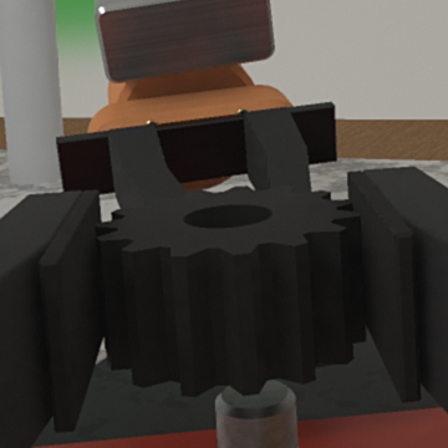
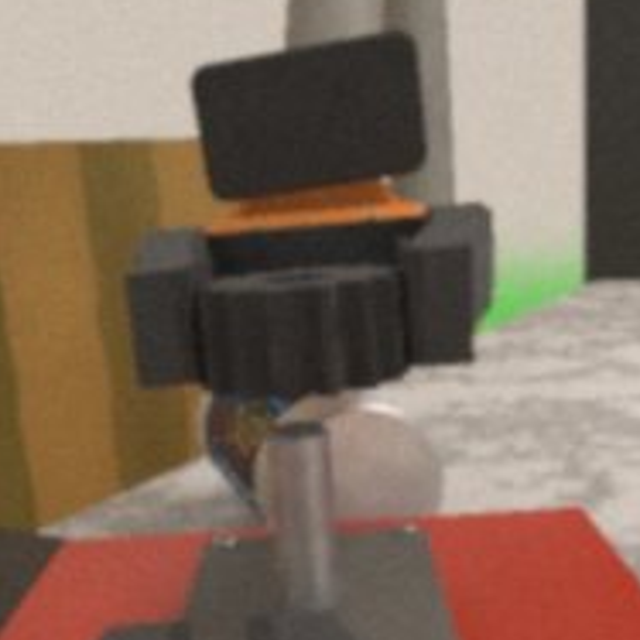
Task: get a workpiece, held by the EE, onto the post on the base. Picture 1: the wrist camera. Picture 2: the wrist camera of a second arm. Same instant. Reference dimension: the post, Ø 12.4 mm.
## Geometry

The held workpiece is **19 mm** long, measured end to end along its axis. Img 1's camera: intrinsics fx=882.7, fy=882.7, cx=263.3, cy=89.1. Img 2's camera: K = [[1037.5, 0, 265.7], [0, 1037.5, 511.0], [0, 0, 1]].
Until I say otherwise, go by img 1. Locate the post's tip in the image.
[254, 393]
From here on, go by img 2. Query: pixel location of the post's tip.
[296, 426]
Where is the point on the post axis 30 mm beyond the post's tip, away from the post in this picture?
[284, 268]
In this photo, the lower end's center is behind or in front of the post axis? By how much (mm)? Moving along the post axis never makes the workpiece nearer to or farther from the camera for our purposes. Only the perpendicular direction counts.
0.2 mm in front
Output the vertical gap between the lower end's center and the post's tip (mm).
9.1
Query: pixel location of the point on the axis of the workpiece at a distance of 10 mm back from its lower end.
[301, 326]
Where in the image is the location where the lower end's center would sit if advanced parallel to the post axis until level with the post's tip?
[308, 425]
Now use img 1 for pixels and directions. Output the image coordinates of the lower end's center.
[235, 337]
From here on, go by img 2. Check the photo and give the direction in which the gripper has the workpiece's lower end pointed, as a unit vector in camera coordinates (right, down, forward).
[0.09, 0.95, 0.30]
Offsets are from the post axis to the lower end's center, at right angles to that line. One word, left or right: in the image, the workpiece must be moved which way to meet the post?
left
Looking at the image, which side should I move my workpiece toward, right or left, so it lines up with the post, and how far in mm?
Left, 2.3 mm
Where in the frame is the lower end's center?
[305, 379]
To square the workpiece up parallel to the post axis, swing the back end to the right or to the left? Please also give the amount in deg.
0.0°
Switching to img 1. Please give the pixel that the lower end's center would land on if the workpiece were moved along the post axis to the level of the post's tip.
[239, 394]
